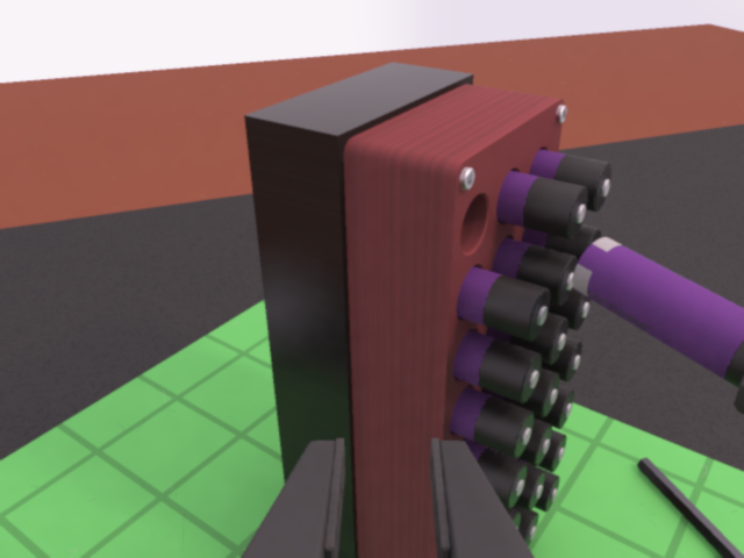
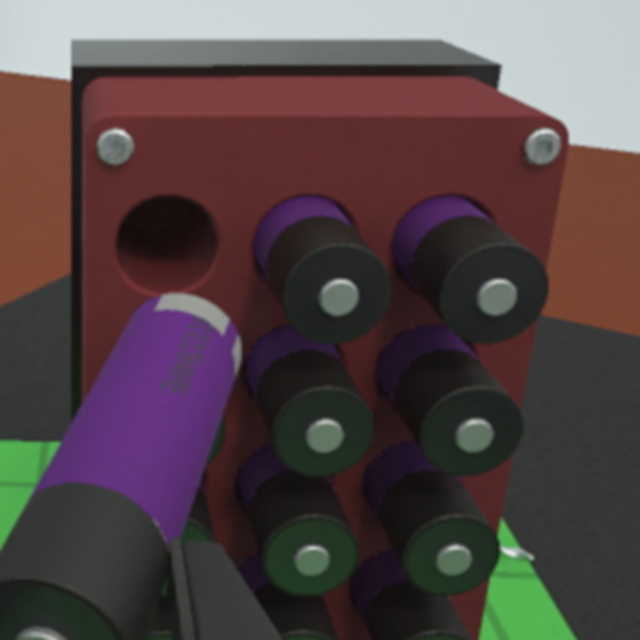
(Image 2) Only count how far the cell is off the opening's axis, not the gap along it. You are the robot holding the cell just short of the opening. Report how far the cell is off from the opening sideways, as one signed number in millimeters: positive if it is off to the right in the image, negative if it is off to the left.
-1.5 mm

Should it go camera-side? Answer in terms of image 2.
Yes.

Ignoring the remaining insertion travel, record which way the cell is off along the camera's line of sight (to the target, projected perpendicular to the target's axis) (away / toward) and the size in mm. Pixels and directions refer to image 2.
Away, 2.3 mm

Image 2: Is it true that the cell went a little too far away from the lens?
Yes

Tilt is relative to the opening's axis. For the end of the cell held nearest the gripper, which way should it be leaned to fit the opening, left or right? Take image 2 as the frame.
right

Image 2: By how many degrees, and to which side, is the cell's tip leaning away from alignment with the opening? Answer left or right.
19 degrees, right

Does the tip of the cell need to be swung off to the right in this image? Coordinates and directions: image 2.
No.
